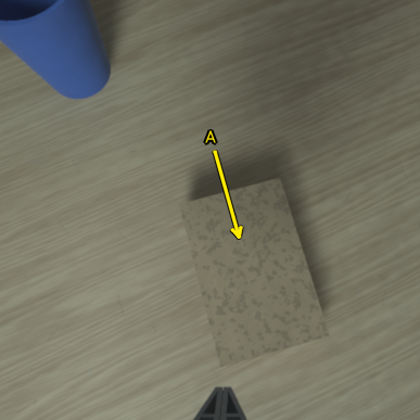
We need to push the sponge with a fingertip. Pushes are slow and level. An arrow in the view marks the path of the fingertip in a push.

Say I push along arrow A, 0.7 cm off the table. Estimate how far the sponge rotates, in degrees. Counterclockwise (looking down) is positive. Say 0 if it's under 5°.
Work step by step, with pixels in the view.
The push goes from (215, 151) to (239, 236).
In the view, it goes mostly down.
The center of mass is at (251, 270).
The push's line passes through the center of mass.
Pushing down, through the center of mass, slides it with almost no turn.
Answer: 0
